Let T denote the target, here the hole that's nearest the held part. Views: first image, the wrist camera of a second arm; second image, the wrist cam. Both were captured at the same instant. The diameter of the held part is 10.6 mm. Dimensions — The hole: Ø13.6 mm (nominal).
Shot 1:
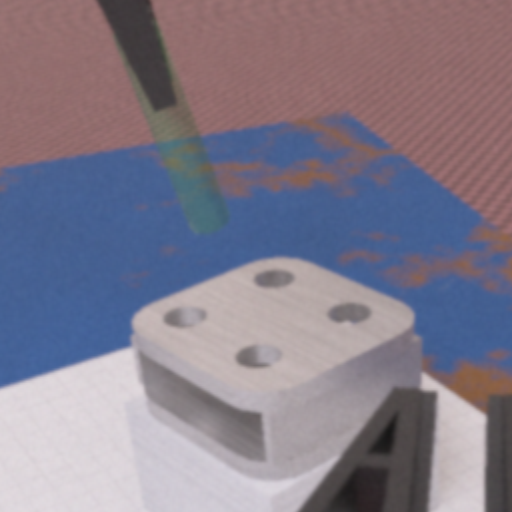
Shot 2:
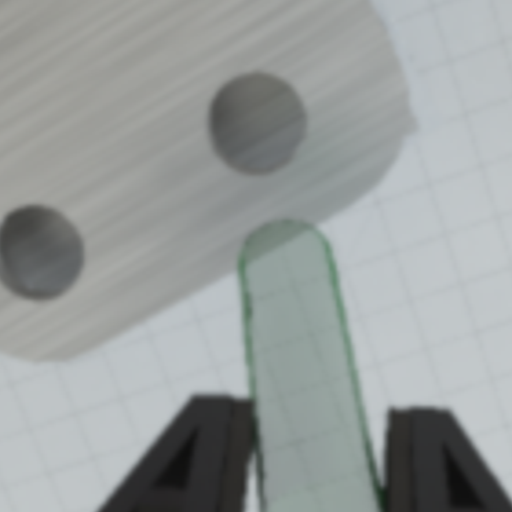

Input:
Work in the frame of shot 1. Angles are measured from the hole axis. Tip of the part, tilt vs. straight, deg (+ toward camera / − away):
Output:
-6.8°

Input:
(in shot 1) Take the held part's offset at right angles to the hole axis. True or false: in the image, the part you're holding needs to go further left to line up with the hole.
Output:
False

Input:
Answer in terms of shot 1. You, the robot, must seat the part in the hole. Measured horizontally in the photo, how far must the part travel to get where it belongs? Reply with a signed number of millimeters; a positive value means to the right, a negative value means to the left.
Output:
+9 mm

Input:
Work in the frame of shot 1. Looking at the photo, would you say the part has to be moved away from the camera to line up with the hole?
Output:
Yes

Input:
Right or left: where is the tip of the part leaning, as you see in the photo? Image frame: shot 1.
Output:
right

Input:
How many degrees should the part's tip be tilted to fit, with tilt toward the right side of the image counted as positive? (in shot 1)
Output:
-12.8°
